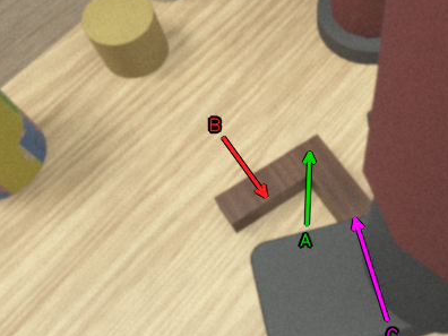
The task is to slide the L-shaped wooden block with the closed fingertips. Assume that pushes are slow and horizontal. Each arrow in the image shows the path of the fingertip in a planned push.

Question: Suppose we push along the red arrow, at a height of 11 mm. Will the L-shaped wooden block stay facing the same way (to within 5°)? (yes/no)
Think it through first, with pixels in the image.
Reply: The push goes from (223, 138) to (265, 195).
In the image, it goes mostly down.
The center of mass is at (311, 195).
The push's line passes left of the center of mass.
Pushing down, left of the center of mass, turns it counterclockwise.
Answer: no
